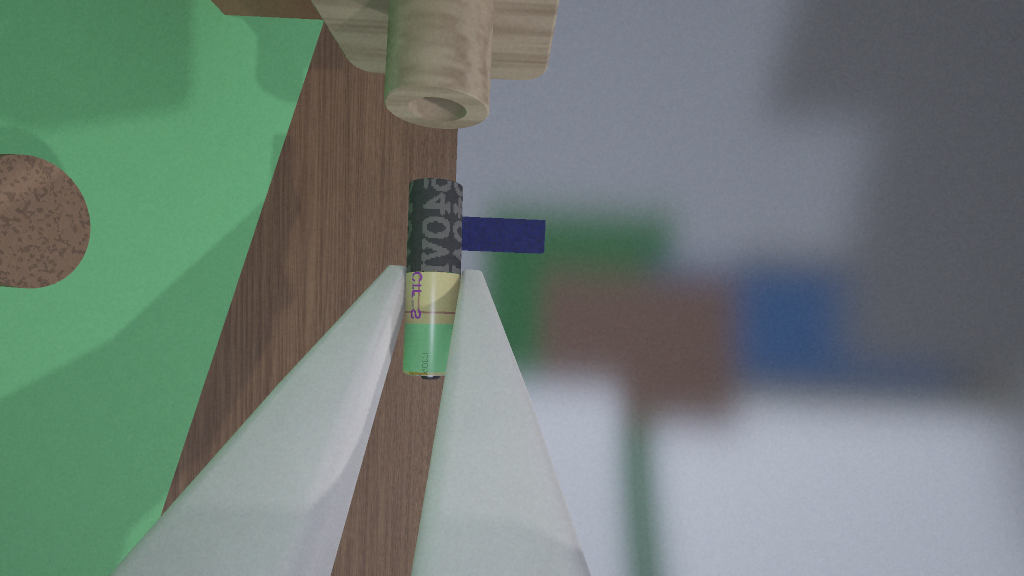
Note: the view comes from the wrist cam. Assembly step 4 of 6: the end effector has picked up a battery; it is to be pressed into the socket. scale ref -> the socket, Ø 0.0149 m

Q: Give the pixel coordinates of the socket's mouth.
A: (437, 109)
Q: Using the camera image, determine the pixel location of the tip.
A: (436, 185)
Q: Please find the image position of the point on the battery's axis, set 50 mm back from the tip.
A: (430, 373)
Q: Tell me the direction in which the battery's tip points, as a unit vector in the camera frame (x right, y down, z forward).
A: [0.02, -1.00, 0.07]
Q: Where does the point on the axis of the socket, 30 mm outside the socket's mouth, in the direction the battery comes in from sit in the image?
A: (431, 226)
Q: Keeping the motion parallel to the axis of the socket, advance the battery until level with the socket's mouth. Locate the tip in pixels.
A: (439, 120)
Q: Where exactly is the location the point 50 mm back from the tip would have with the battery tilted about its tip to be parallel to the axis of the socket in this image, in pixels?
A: (427, 372)
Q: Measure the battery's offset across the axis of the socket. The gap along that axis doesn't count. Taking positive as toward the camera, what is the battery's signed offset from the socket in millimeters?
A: -6.8 mm
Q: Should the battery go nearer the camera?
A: Yes
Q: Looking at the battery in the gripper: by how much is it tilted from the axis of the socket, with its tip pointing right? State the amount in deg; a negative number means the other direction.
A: -1
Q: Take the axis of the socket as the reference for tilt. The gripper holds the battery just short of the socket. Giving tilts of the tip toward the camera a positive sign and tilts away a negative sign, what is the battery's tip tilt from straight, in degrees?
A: -2°
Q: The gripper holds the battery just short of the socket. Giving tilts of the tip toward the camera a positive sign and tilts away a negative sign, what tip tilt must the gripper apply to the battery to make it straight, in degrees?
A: +2°
